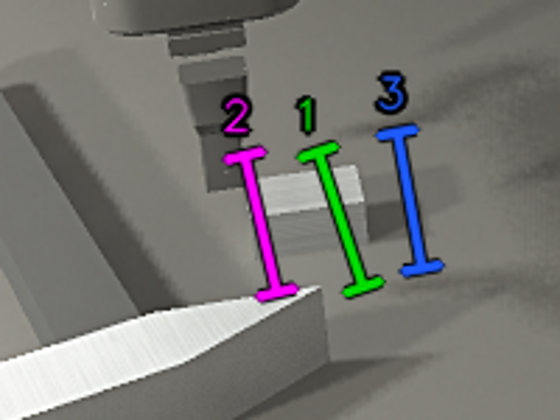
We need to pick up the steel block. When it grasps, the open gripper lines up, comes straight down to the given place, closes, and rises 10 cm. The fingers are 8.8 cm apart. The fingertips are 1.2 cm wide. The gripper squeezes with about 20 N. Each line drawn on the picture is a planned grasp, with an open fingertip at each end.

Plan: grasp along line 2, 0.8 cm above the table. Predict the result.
It's held firmly, and lifts cleanly.
